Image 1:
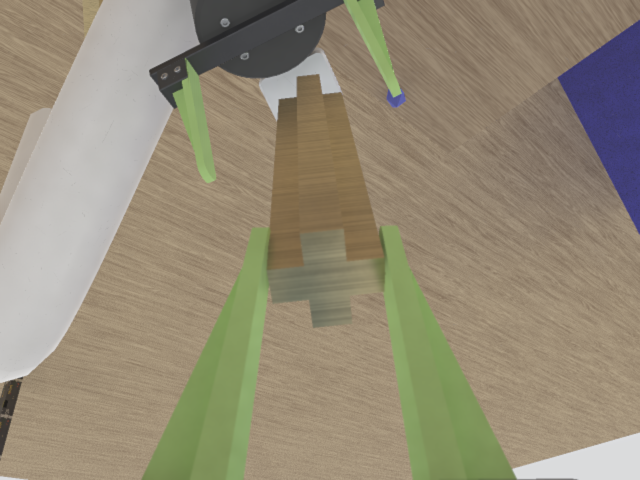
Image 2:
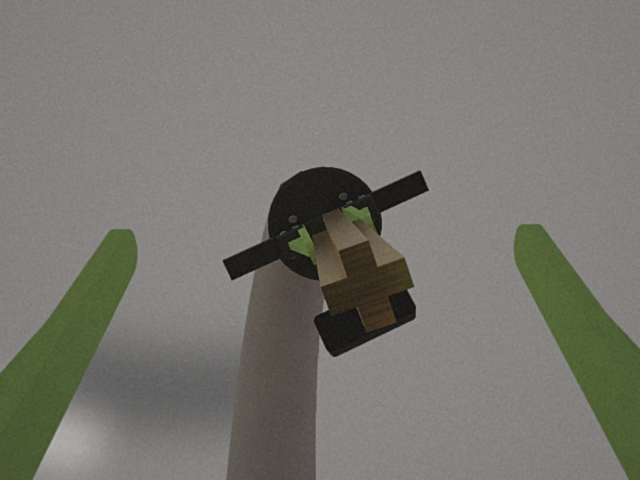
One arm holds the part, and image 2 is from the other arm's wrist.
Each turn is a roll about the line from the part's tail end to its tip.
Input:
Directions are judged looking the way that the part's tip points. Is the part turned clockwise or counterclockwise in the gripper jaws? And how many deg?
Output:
counterclockwise, 5°
